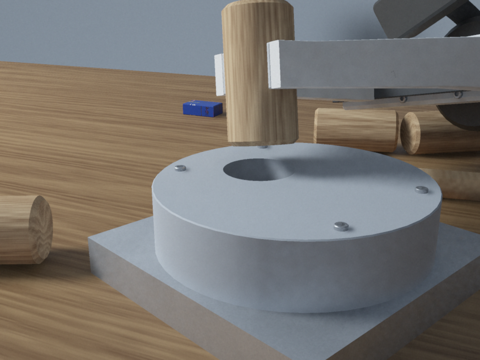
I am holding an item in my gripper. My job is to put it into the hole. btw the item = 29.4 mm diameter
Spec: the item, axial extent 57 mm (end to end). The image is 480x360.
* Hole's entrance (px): (259, 169)
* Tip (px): (263, 144)
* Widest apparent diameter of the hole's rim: 72 px
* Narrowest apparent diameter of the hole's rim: 23 px
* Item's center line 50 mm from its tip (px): (257, 22)
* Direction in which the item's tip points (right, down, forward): [0.05, 0.99, 0.09]
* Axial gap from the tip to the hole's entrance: 9 mm
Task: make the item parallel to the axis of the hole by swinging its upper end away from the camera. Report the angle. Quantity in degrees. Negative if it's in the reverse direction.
-14
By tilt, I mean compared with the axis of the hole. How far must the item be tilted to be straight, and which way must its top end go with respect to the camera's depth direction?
14 degrees, top end toward the camera
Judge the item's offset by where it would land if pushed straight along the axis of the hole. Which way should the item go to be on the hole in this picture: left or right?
left
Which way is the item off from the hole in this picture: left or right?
right
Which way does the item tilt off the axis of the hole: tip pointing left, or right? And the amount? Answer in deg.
Right, 3°
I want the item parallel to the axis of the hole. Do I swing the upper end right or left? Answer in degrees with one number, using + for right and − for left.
3
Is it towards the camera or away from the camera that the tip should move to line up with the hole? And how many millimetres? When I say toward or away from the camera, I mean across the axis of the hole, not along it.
Towards, 4 mm
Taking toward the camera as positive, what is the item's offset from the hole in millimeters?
-4 mm
